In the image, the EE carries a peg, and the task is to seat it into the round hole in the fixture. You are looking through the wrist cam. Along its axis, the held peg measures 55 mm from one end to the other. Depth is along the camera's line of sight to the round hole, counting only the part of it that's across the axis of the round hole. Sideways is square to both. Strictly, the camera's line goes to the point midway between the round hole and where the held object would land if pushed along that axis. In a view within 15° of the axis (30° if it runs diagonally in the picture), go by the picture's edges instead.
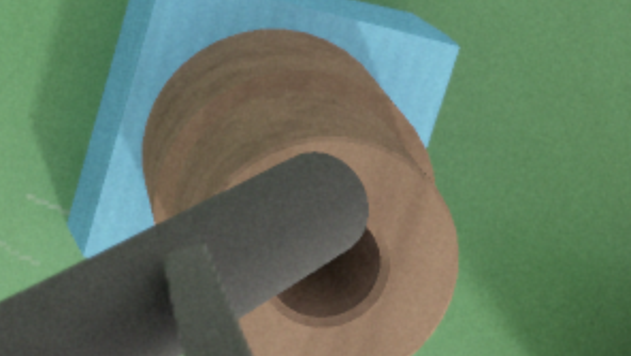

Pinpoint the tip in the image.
(318, 203)
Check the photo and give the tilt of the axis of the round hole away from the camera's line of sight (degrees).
22.9
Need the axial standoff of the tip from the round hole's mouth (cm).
0.64
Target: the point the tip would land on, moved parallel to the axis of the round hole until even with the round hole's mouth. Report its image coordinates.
(307, 182)
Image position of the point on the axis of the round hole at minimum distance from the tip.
(336, 291)
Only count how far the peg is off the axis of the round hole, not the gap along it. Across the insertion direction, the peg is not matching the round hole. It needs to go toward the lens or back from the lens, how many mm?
Back from the lens, 8.4 mm.
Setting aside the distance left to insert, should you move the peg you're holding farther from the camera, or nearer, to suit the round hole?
Farther
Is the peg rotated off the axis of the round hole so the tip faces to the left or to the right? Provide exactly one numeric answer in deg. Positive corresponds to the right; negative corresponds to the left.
28.2
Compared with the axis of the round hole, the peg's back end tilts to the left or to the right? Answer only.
Left
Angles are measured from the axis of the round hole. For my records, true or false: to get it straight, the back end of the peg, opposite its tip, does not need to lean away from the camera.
False
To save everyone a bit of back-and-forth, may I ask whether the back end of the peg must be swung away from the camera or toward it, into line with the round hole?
Away
